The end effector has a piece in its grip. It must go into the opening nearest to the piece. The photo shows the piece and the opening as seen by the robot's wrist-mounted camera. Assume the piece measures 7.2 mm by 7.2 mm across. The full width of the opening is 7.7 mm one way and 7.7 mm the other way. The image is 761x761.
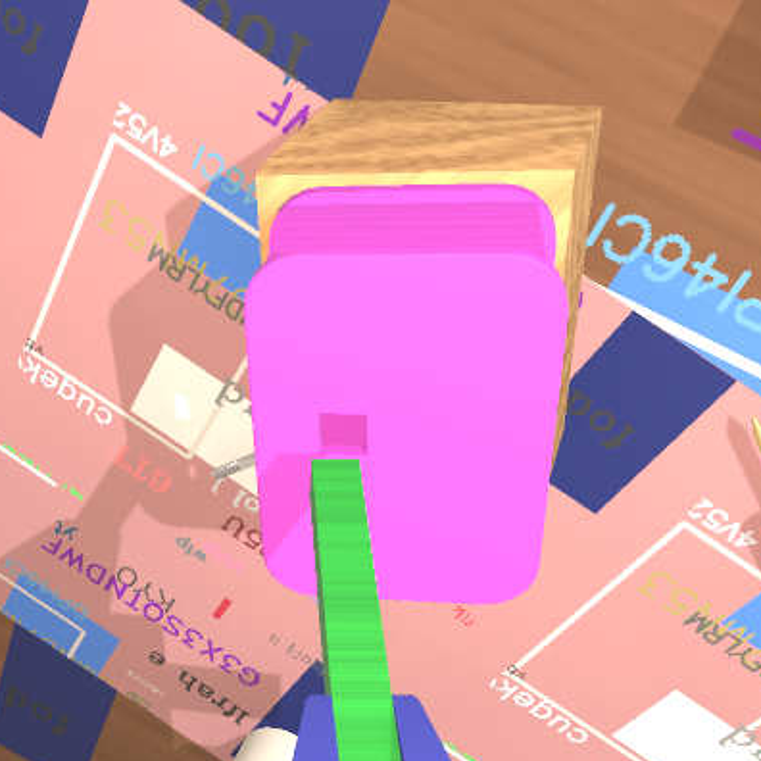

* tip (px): [334, 478]
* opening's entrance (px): [343, 434]
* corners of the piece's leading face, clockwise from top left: [311, 459], [359, 459], [355, 496], [309, 496]
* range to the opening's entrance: 17.3 cm
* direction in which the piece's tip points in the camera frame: [0.00, -0.66, 0.75]
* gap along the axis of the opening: 11.3 mm
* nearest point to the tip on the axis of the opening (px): [336, 473]
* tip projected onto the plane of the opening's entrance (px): [341, 438]
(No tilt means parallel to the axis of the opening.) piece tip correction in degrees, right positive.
10.2
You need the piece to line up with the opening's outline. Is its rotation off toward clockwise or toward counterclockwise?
It's off toward clockwise.
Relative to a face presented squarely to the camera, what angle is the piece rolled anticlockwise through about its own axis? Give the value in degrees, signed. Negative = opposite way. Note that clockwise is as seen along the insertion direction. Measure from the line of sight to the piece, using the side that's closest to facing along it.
-8.2
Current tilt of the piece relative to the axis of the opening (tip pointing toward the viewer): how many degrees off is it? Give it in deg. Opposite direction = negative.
3.9
